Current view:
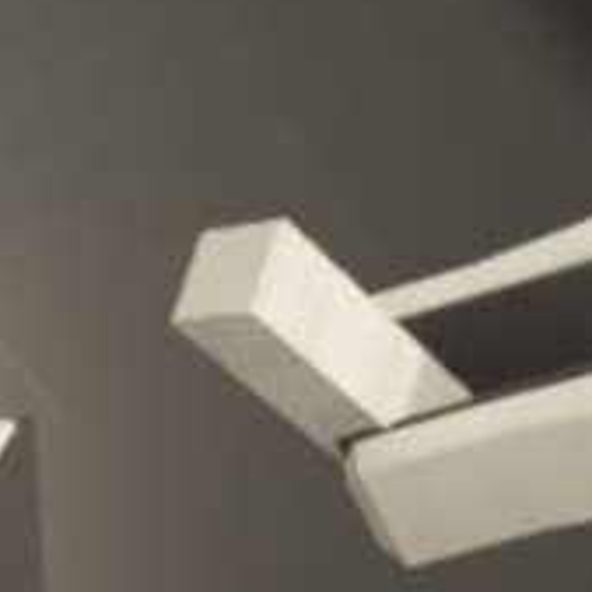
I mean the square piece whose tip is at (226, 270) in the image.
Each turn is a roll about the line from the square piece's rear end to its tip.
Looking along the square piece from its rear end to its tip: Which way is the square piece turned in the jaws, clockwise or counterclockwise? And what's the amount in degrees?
counterclockwise, 26°

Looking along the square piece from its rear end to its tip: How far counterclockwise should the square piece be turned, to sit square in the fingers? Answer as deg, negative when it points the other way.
-26

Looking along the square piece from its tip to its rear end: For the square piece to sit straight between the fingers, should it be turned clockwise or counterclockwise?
counterclockwise

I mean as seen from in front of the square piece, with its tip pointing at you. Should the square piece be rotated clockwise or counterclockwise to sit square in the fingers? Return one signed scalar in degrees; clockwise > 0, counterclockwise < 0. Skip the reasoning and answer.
-26
